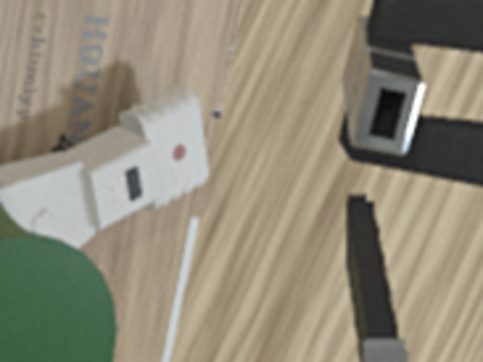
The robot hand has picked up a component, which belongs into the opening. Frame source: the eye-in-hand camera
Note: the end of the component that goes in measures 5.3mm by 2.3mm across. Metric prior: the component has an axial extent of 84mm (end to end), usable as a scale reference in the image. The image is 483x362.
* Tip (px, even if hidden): (355,211)
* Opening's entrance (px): (387,114)
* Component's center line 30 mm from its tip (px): (375,330)
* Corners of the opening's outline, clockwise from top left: (381,87), (406,93), (393,140), (368,135)
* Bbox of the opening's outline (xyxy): [368, 87, 406, 140]
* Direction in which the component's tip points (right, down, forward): [-0.04, -0.51, 0.86]
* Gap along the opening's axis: 0.002 m
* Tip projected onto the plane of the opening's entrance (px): (354,205)
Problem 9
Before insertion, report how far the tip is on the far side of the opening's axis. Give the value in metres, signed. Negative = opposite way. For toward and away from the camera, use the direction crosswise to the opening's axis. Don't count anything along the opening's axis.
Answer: 0.011
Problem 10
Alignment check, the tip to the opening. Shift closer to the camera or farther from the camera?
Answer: Closer
